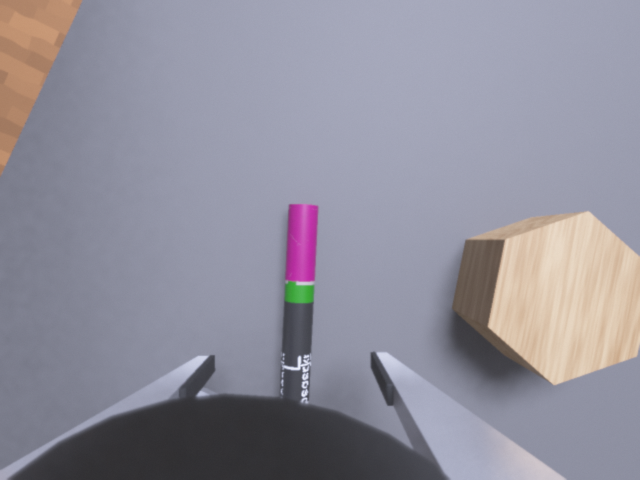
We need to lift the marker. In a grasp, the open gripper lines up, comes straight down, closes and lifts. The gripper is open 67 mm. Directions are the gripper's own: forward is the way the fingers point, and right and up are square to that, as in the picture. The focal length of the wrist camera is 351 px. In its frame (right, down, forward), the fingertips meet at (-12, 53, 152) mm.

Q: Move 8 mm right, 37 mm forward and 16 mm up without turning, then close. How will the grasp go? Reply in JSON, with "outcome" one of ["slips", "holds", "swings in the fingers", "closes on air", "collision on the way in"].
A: {"outcome": "holds"}

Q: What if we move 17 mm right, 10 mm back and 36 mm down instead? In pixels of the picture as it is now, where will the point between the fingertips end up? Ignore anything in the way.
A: (334, 458)

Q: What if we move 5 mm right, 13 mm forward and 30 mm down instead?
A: (307, 414)

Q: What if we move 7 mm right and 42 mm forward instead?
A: (310, 334)

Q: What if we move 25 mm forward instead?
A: (296, 344)

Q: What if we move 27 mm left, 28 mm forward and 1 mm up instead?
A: (244, 341)

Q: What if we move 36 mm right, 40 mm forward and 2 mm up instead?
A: (363, 332)
